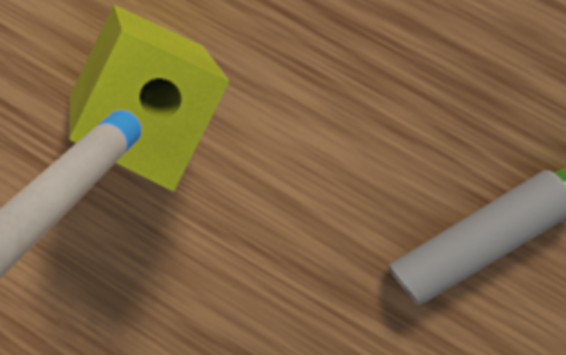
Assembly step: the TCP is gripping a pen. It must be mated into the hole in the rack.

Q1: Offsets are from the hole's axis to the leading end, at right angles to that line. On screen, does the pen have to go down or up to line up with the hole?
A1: Up

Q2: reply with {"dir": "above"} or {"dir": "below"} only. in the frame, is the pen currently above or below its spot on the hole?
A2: {"dir": "below"}

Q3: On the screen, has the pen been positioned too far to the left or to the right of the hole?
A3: It has been positioned too far to the left.

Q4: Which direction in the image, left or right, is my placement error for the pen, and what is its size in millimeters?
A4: Left, 9 mm

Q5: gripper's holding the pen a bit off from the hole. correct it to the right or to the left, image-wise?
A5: to the right

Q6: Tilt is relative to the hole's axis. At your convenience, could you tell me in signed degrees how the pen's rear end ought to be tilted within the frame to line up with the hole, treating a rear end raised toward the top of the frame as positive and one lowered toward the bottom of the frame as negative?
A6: +3°

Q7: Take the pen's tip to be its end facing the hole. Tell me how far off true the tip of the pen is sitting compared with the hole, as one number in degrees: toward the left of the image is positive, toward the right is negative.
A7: -20°

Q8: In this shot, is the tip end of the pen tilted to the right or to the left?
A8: It's tilted to the right.

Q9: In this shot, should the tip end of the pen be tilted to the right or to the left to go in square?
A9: It should be tilted to the left.
